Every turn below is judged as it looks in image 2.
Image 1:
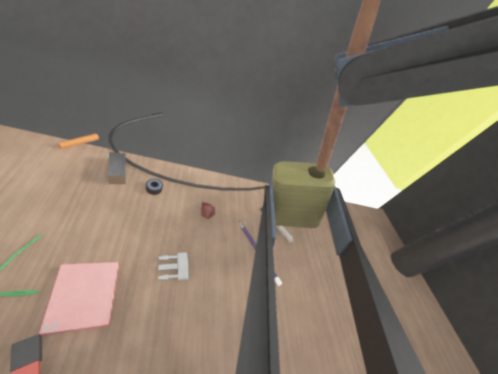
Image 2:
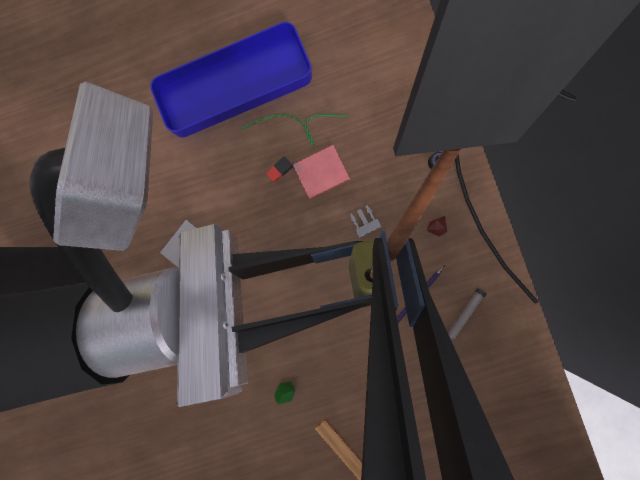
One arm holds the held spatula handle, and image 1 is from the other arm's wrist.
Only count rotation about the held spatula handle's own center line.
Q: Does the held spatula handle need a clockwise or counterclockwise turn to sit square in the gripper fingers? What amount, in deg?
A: clockwise, 8.2°
